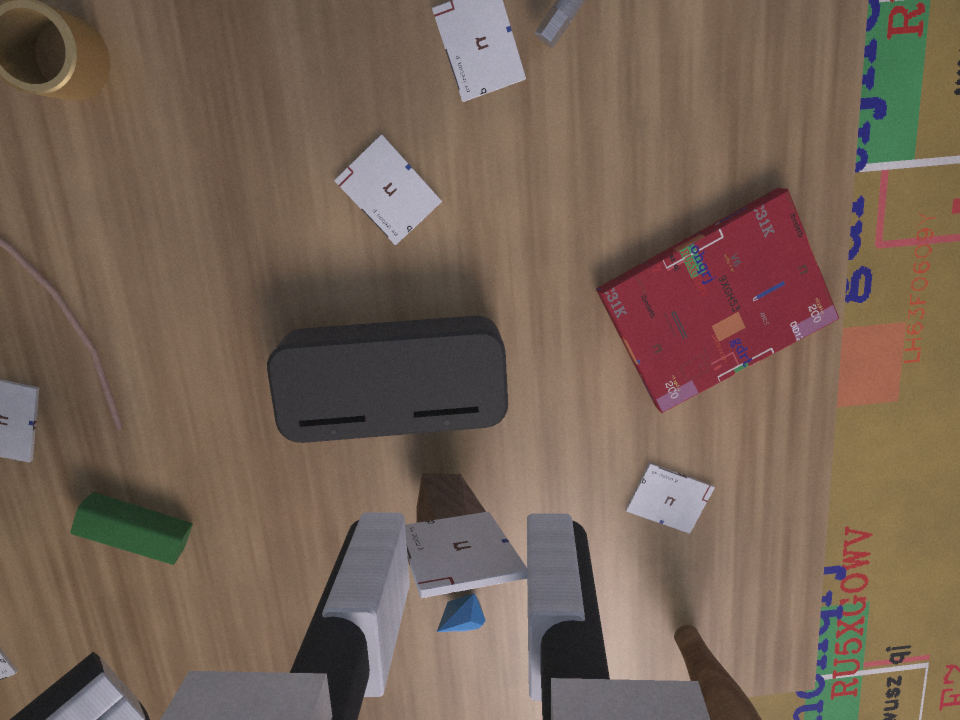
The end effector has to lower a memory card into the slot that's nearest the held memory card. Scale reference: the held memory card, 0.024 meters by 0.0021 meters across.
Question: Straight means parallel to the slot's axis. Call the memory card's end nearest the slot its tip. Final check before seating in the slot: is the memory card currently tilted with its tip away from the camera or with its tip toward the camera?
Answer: It is tilted with its tip 5° away from the camera.

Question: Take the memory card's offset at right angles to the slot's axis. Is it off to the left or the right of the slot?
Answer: left

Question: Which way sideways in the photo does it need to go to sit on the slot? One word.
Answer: right

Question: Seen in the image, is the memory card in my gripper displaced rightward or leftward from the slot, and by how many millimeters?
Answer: Leftward, 2 mm

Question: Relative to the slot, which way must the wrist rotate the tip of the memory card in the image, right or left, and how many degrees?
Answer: Right, 11 degrees

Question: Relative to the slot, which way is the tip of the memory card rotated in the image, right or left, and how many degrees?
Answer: Left, 11 degrees

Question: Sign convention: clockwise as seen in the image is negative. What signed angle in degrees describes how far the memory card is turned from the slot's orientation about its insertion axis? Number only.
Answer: -2

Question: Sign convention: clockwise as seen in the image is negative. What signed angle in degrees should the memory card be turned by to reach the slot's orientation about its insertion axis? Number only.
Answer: 2
